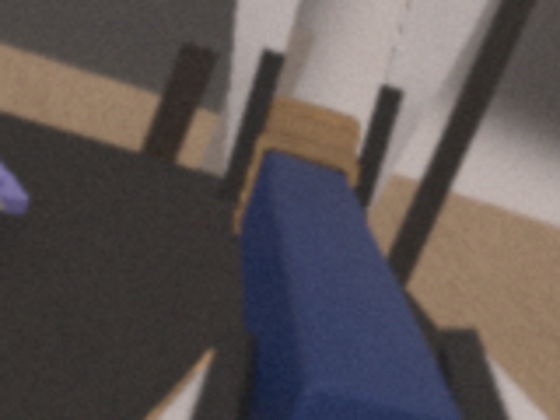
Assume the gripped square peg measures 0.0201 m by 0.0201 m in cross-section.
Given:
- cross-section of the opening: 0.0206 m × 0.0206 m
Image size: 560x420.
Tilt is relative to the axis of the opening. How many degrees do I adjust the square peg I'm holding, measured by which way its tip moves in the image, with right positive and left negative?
8°
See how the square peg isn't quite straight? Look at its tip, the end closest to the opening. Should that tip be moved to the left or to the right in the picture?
Right
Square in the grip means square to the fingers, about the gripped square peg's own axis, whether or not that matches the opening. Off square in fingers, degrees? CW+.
+23°
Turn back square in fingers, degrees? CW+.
-23°
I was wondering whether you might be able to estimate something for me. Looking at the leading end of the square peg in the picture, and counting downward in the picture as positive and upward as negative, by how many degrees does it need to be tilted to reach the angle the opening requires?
+4°
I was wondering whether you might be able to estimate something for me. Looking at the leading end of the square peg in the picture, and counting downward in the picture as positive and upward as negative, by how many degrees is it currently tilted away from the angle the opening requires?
-4°
